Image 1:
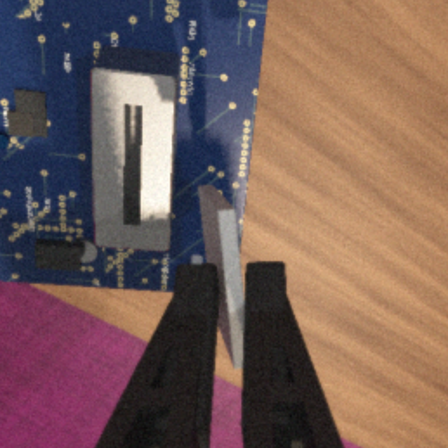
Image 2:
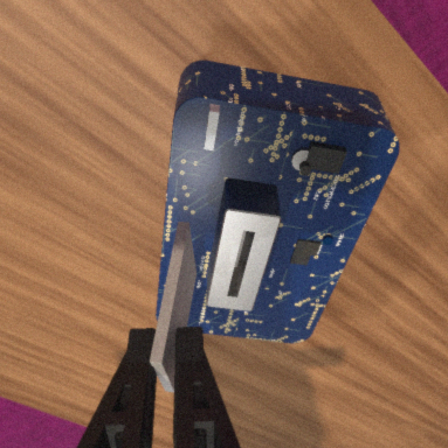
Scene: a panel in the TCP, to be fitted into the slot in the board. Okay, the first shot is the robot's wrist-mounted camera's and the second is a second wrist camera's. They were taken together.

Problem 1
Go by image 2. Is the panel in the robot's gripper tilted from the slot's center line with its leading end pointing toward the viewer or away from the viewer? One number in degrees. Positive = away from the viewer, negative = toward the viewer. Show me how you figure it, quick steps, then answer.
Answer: Leading end at (188, 249)
30 mm back along its center line: (168, 350)
If it were straight, that would be at (182, 331)
The difference has a component of 26.5 px away from the viewer
At about 2.61 px/mm, that's 26.5 / 2.61 = 10.2 mm
Its tail end leans asin(10.2 / 30) = 20° that way, so its leading end points toward the viewer
Answer: -20
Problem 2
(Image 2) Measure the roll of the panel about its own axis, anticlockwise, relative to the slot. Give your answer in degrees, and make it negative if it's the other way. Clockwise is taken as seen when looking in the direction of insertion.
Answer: 9
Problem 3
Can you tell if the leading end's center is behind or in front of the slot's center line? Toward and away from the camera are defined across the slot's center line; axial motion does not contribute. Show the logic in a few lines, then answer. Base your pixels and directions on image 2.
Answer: Image 2: leading end at (188, 249), slot at (240, 266)
Image 1: leading end at (211, 248), slot at (132, 168)
Let g be the gap along the axis, d the offset away from image 2's camera, and s the offset to the right in image 2
s ≈ -15.3 mm
In image 2 it looks -5.1 mm out along the axis: 0.66 g + 0.75 d + 0.06 s = -5.1
In image 1 it looks 11.8 mm out along the axis: 0.43 g - 0.85 d + 0.3 s = 11.8
Solving: g = 9.9 mm, d = -14.3 mm
Answer: in front
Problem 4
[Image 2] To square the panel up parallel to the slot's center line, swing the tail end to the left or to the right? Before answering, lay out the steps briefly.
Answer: Leading end at (188, 249)
30 mm back along its center line: (168, 350)
If it were straight, that would be at (182, 331)
The difference has a component of 15.7 px to the left
At about 4.08 px/mm, that's 15.7 / 4.08 = 3.8 mm
Its tail end leans asin(3.8 / 30) = 7° that way, so its leading end points to the right
Answer: right
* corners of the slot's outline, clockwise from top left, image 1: (123, 103), (142, 105), (140, 226), (123, 224)
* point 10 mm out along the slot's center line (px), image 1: (127, 189)
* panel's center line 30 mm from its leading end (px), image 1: (229, 280)
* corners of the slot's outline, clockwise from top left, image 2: (243, 230), (255, 232), (237, 297), (227, 296)
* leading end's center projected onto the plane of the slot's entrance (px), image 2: (190, 227)
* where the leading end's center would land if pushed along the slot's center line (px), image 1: (212, 225)
